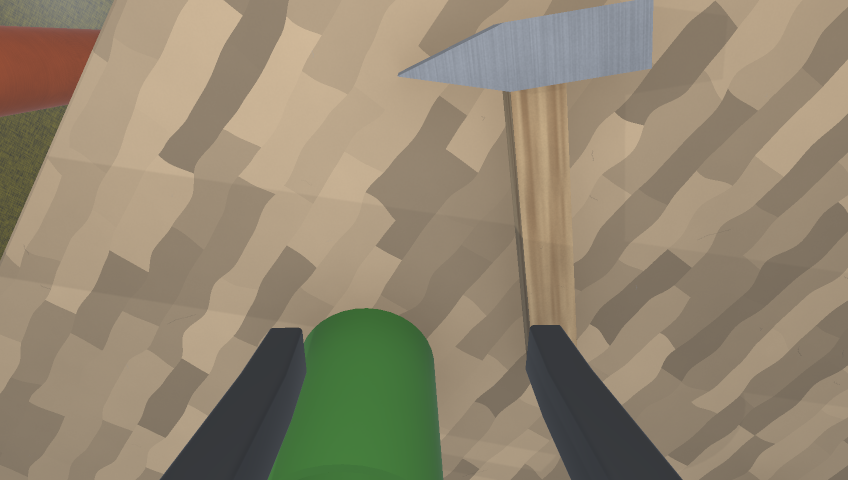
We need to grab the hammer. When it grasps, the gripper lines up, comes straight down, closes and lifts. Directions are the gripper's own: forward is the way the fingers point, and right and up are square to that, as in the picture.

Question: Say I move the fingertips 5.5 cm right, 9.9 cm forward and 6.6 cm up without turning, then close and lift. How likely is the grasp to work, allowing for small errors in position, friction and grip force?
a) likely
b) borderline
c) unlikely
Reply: c

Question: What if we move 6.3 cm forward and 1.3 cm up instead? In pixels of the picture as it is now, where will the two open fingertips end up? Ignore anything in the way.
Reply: (334, 225) and (493, 224)

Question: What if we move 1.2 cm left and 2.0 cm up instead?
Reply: (251, 285) and (489, 283)

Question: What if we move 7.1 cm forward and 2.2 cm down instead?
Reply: (342, 295) and (485, 293)
